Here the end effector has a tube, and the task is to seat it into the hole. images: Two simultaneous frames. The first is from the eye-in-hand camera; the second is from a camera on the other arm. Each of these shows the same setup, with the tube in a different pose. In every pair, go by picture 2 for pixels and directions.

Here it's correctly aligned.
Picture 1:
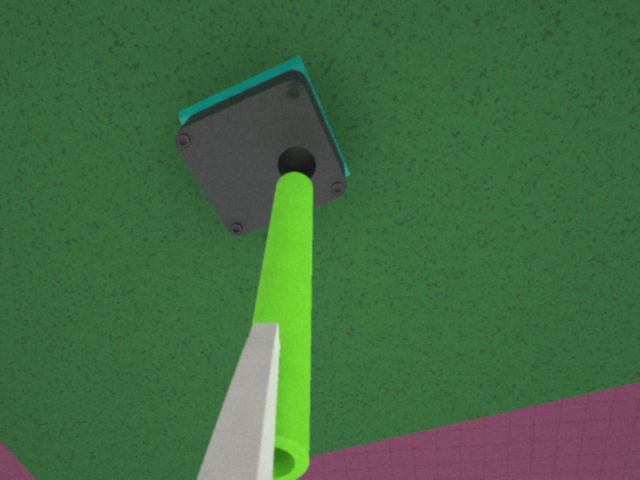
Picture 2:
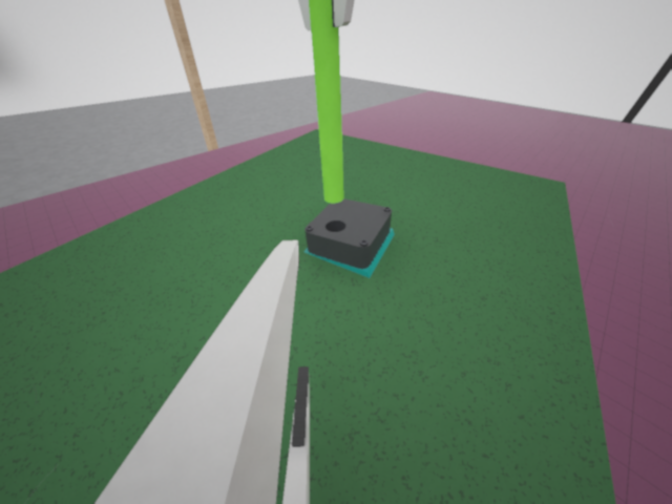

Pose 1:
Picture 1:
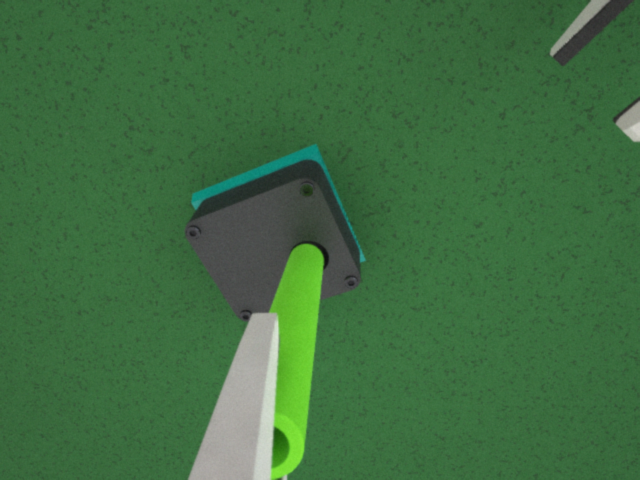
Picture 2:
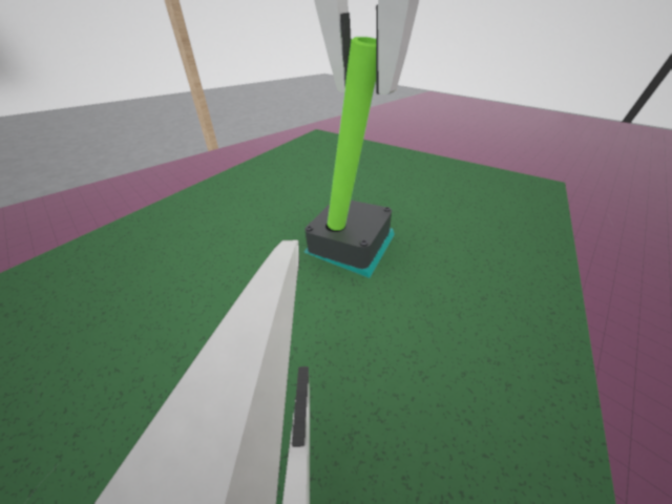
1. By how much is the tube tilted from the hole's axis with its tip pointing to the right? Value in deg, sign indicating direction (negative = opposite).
-8.8

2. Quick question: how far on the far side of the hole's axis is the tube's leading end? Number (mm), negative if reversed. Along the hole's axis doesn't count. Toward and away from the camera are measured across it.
1

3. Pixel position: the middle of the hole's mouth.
(335, 226)

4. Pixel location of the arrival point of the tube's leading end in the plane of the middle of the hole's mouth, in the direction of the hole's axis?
(336, 225)
